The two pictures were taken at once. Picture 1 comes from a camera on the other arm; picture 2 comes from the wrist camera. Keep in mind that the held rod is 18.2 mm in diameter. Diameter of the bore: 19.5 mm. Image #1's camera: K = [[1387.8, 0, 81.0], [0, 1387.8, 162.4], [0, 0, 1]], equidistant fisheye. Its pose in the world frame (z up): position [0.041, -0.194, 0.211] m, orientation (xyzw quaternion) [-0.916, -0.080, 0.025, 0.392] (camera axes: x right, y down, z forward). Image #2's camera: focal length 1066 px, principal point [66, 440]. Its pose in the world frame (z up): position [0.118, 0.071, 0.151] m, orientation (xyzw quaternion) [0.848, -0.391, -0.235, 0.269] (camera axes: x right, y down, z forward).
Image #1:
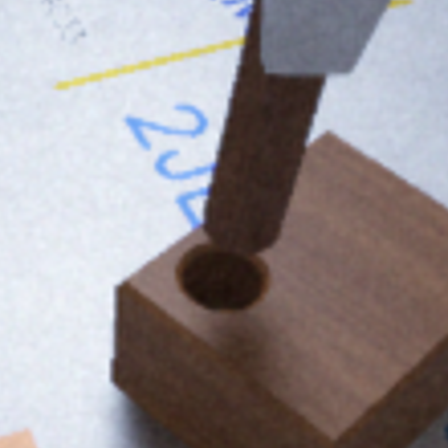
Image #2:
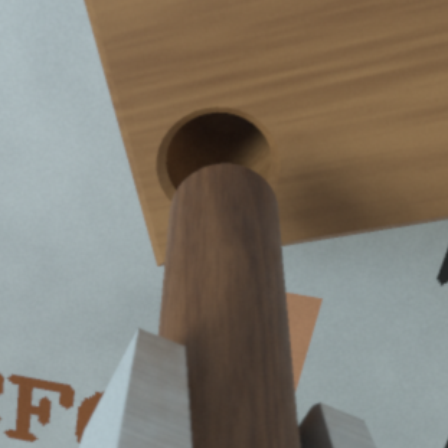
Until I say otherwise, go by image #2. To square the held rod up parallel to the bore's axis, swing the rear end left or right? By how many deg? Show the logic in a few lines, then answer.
Tip at [223, 214]
50 mm back along its center line: [223, 380]
If it were straight, that would be at [194, 395]
The difference has a component of 25.7 px right
At about 7.6 px/mm, that's 25.7 / 7.6 = 3.4 mm
Its rear end leans asin(3.4 / 50) = 4° that way, so its tip points left
So: Left, 4°

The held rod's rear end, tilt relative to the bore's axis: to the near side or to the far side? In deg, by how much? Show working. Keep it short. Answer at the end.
If it were straight, the held rod would be seen about 28° from end-on
It's seen about 25° from end-on
Its rear end leans 28 - 25 = 3° to the near side, so its tip points to the far side
So: Near side, 3°

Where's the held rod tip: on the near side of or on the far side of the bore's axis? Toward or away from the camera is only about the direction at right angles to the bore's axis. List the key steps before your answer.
Image #2: tip at [223, 214], bore at [217, 166]
Image #1: tip at [240, 223], bore at [223, 275]
Let g be the gap along the axis, d the offset away from image #2's camera, and s the offset to the right in image #2
s ≈ 2.4 mm
In image #2 it looks 7.6 mm out along the axis: 0.44 g + 0.9 d - 0.01 s = 7.6
In image #1 it looks 12.1 mm out along the axis: 0.67 g - 0.41 d - 0.62 s = 12.1
Solving: g = 19.6 mm, d = -1.1 mm
So: Near side
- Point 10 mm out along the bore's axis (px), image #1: [227, 247]
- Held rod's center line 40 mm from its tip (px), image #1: [276, 93]
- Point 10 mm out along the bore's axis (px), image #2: [213, 192]
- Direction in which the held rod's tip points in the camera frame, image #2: [0.12, -0.60, 0.79]
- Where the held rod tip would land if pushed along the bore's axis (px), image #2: [232, 162]
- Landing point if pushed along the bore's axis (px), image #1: [232, 281]

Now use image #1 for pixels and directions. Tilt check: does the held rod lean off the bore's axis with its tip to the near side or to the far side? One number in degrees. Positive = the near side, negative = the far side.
-1
